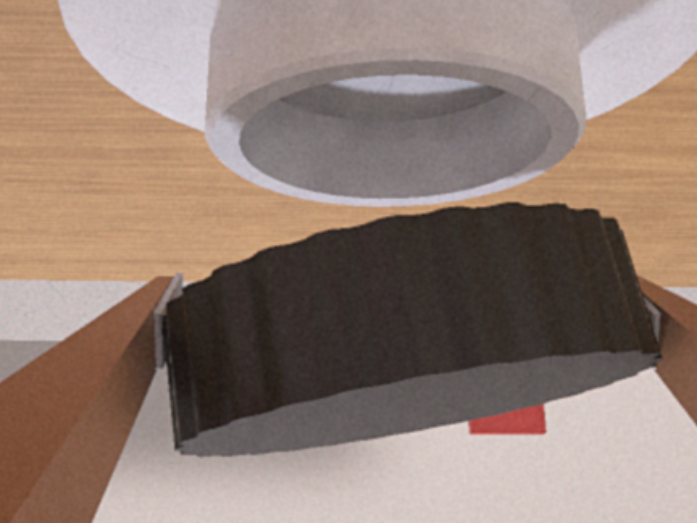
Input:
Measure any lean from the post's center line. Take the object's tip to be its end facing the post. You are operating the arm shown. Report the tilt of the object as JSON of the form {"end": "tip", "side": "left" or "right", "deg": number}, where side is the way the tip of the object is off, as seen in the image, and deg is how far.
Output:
{"end": "tip", "side": "left", "deg": 10}
